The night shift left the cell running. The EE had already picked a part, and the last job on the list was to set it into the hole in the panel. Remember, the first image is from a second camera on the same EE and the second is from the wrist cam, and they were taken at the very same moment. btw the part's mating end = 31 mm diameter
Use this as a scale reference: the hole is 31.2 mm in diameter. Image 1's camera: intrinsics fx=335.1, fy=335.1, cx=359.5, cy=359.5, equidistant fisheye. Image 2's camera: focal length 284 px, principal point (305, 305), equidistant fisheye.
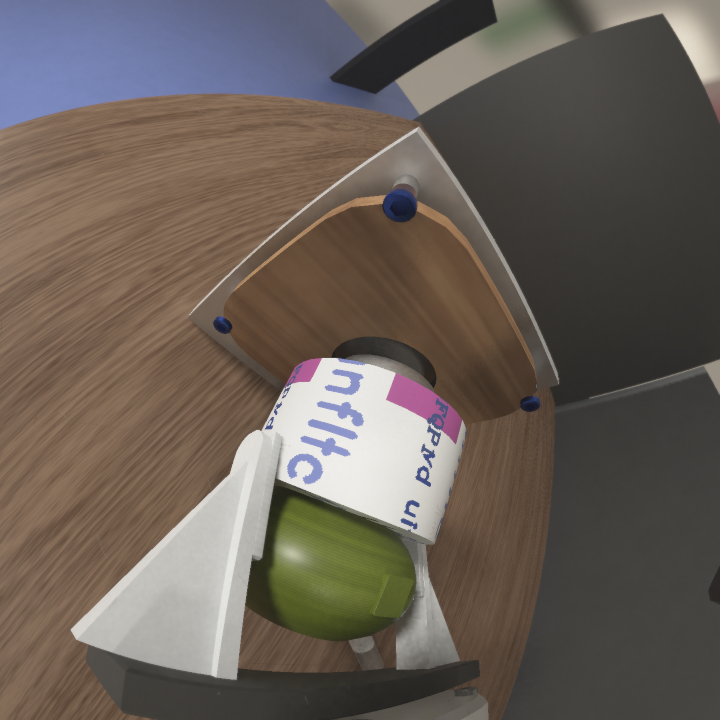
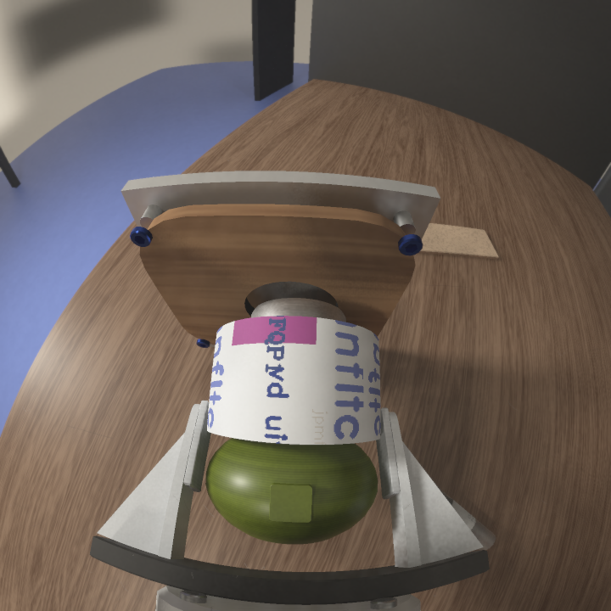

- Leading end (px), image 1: (386, 385)
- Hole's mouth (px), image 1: (382, 373)
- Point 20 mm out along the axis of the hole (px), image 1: (366, 435)
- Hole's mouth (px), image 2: (291, 309)
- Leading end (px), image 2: (298, 316)
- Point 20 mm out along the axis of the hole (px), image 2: (288, 366)
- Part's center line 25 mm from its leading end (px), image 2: (295, 392)
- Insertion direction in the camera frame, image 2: [0.02, -0.85, 0.52]
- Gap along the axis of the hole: 2.5 mm
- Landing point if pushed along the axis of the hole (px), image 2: (299, 309)
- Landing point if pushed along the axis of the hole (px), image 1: (387, 378)
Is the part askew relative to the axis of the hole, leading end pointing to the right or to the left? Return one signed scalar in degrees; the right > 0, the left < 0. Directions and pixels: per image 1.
7
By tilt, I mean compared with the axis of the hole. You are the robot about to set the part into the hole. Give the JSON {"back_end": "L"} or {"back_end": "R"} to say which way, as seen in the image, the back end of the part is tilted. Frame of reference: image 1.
{"back_end": "L"}
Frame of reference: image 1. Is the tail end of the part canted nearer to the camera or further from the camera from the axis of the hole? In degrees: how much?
Further, 6°
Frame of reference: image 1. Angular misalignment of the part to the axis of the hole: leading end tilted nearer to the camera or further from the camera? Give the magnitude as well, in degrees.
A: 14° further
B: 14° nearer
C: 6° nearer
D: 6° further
C
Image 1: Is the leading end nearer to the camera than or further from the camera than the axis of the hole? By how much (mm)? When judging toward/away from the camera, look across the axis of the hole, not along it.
Further, 1.9 mm
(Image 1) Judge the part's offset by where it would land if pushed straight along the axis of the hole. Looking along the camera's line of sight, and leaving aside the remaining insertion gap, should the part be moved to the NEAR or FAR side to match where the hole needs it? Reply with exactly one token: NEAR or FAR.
NEAR
